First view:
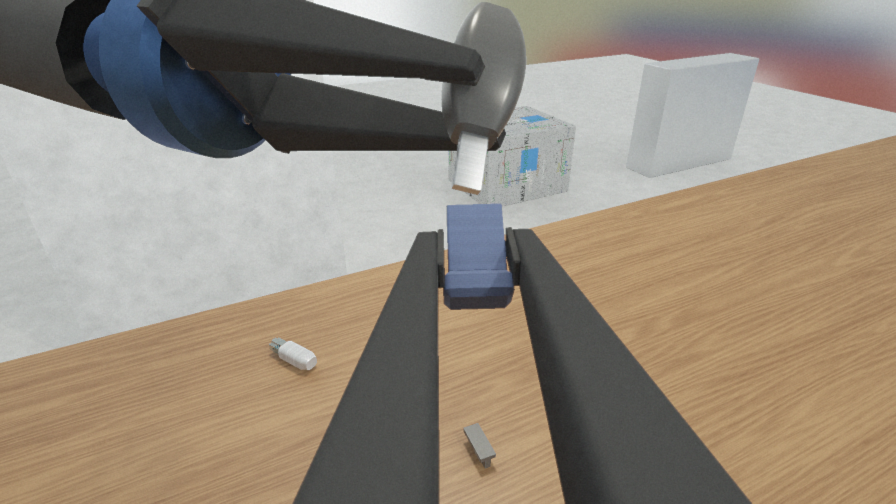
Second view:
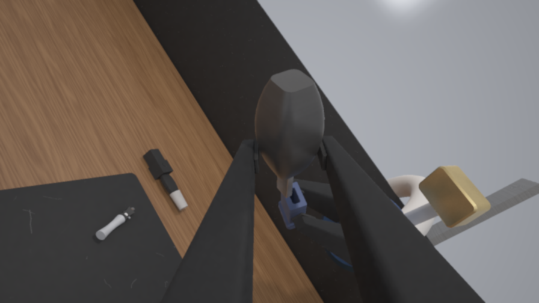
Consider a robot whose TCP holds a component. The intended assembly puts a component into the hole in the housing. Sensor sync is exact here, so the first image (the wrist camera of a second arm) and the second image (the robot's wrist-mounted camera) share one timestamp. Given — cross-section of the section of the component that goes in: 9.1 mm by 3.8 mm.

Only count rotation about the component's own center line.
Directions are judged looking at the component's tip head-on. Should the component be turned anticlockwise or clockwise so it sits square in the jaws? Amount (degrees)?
31° anticlockwise

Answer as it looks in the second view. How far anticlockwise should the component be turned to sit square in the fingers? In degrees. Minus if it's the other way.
-31

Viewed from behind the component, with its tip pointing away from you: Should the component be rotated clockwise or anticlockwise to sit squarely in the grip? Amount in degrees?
31° clockwise

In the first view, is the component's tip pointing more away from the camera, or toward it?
toward
